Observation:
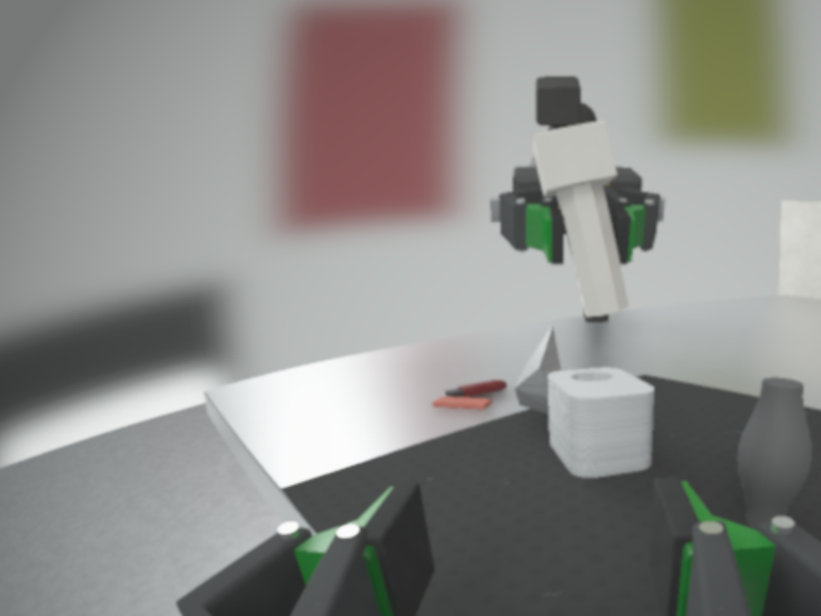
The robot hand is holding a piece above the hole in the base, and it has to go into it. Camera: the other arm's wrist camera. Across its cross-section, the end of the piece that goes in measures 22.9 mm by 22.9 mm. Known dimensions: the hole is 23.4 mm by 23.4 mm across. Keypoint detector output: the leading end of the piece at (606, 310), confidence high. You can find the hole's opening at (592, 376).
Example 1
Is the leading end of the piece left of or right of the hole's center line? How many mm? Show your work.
Tip at (606, 310), hole at (592, 376)
Gap along the axis ≈ 37.2 mm
Pushed straight in, it lands at (606, 377)
Its miss has a component of 14.6 px right
Scale that way ≈ 1.81 px/mm
Offset = 14.6 / 1.81 = 8.1 mm
=> right, 8.1 mm

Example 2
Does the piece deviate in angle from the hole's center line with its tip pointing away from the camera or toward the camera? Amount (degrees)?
away, 4 degrees

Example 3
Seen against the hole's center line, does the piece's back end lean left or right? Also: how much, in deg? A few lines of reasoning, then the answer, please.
Tip at (606, 310)
50 mm back along its center line: (586, 219)
If it were straight, that would be at (606, 217)
The difference has a component of 20.2 px left
At about 1.93 px/mm, that's 20.2 / 1.93 = 10.5 mm
Its back end leans asin(10.5 / 50) = 12° that way, so its tip points right
=> left, 12 degrees

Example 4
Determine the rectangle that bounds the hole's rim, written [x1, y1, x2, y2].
[570, 371, 613, 381]
